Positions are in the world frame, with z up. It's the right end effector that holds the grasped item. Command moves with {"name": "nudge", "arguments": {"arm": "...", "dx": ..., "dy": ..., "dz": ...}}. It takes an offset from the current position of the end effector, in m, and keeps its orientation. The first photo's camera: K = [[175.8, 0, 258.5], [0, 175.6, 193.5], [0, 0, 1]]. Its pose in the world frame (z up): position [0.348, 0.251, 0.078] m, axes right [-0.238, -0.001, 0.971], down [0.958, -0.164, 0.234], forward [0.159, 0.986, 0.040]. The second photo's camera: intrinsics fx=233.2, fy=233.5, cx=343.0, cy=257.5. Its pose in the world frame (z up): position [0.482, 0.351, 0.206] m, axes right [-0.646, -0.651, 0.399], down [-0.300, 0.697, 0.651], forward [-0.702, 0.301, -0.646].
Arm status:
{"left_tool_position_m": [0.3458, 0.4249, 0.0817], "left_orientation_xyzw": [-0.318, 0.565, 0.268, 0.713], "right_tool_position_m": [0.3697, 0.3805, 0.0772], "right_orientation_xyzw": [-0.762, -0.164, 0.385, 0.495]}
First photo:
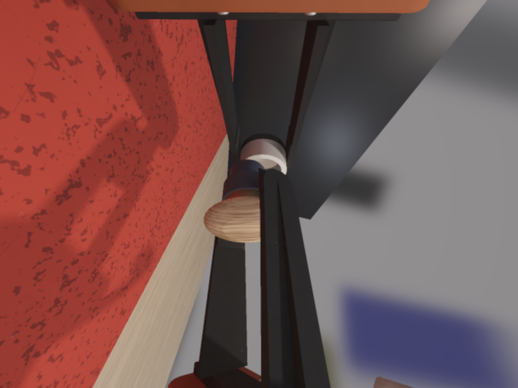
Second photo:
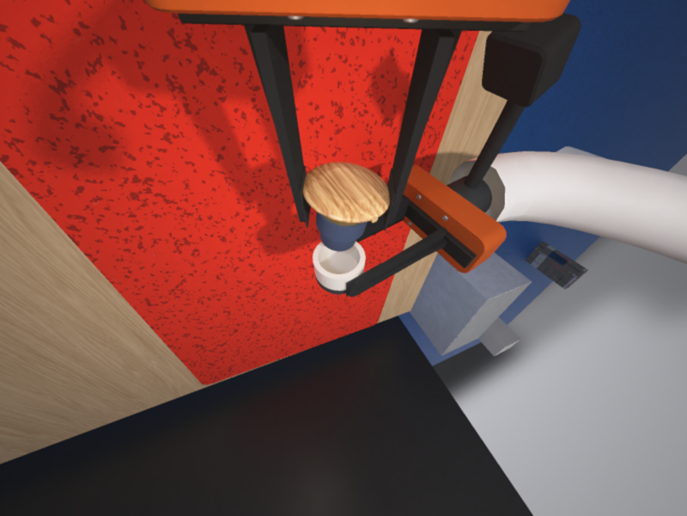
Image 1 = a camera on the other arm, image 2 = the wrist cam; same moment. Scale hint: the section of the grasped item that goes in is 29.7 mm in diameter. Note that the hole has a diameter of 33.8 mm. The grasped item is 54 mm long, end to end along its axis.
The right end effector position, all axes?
[0.3697, 0.3805, 0.0772]
